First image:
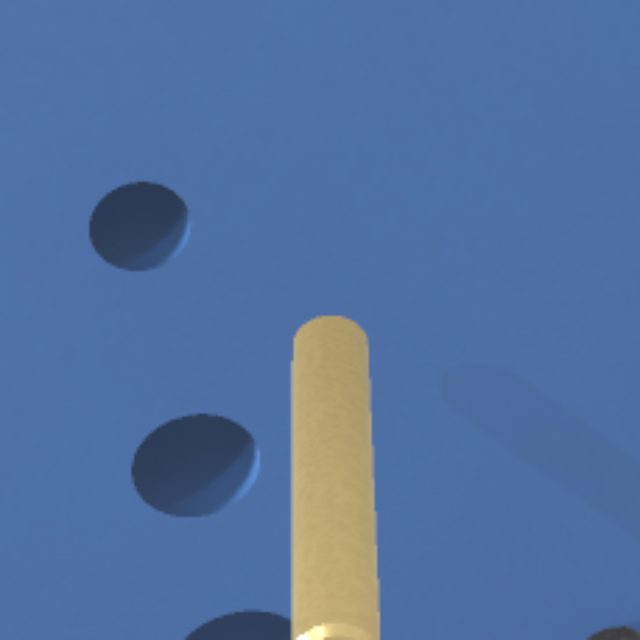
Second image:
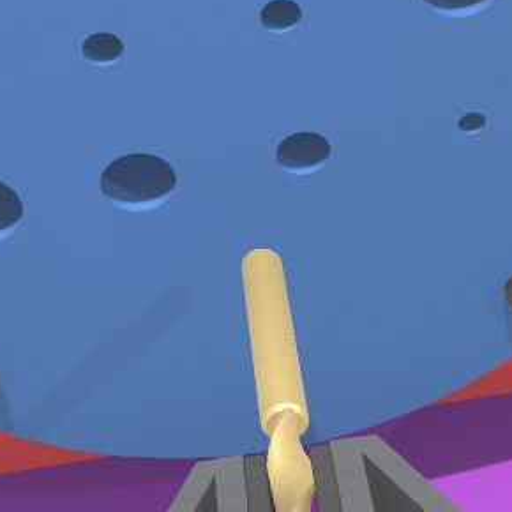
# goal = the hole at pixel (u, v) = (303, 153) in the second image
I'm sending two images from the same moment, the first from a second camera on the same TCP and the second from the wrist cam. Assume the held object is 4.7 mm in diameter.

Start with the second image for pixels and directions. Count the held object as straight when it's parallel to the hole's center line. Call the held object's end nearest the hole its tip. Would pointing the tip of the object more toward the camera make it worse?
No

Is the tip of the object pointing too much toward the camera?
No

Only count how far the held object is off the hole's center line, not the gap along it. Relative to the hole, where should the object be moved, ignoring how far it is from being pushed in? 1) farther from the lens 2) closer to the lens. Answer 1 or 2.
2

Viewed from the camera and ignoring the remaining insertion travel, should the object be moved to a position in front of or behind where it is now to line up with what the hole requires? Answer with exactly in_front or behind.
in_front

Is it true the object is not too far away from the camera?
No

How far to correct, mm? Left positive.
-7 mm
